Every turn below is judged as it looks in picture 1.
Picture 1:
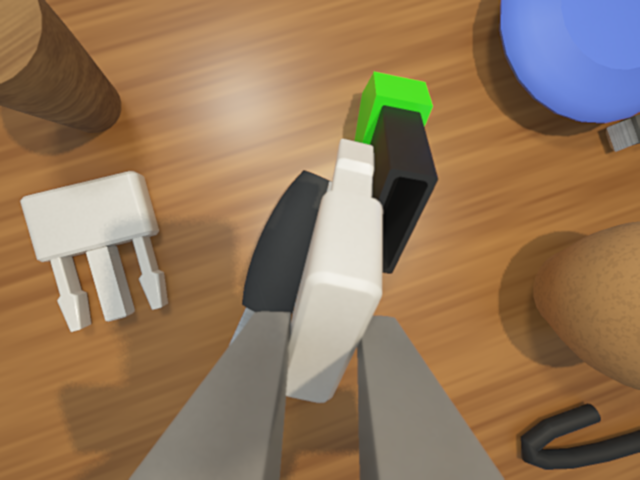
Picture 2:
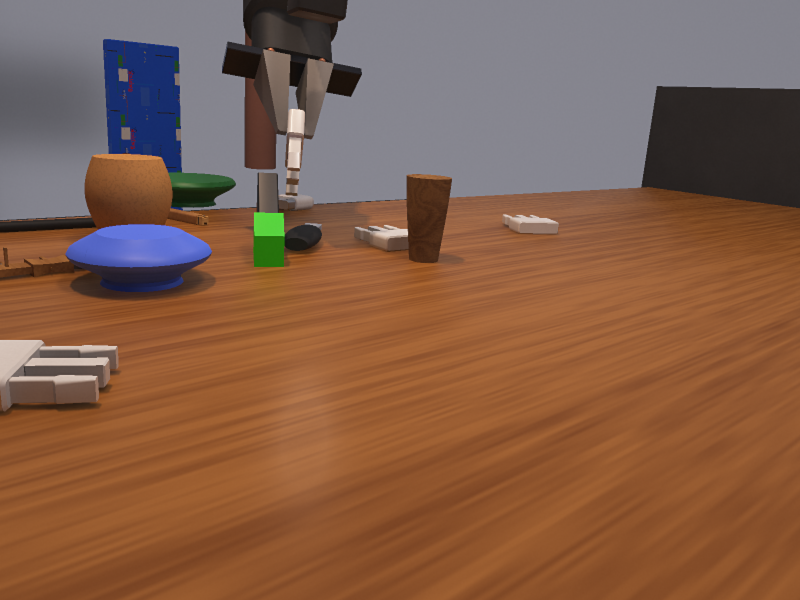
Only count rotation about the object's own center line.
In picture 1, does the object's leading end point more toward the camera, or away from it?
Away
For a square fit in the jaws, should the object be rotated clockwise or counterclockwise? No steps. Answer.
Counterclockwise
